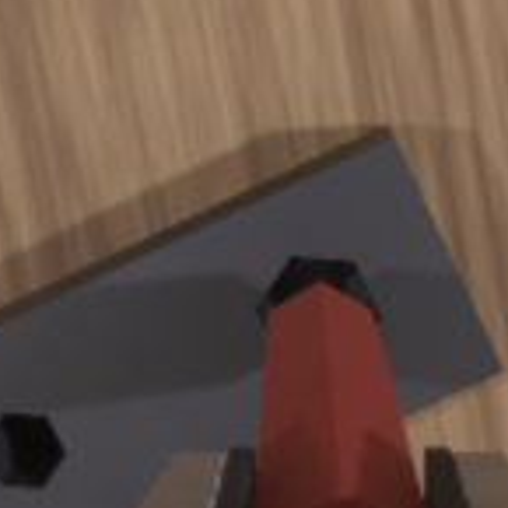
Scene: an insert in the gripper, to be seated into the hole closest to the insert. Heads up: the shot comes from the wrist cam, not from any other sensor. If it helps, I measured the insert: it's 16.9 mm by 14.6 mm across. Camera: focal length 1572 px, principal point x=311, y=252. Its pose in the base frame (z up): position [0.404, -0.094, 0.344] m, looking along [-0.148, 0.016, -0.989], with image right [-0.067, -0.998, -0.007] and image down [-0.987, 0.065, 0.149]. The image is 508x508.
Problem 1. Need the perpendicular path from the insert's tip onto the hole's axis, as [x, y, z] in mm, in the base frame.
[0.6, 0.3, 0.0]
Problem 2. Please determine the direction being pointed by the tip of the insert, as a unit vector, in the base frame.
[0.00, 0.02, -1.00]
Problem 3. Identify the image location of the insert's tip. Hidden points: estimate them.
x=320, y=338
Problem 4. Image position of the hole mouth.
x=318, y=312
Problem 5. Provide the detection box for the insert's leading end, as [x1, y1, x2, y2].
[273, 288, 367, 388]
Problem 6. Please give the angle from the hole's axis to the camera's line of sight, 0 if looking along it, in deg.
10.8°
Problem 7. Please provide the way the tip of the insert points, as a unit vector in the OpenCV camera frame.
[-0.01, -0.15, 0.99]
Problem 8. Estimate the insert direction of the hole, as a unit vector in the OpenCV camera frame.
[0.01, -0.15, 0.99]
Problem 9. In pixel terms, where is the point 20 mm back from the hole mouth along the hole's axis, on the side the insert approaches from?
x=318, y=339
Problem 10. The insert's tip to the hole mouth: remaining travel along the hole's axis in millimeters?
Hard to tell when looking along the axis: roughly 0 to 22 mm. A look from the side would help.
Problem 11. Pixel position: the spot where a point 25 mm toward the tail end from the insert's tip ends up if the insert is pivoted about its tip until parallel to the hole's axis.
x=320, y=378
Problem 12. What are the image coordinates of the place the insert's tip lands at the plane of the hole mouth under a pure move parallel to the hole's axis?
x=320, y=316
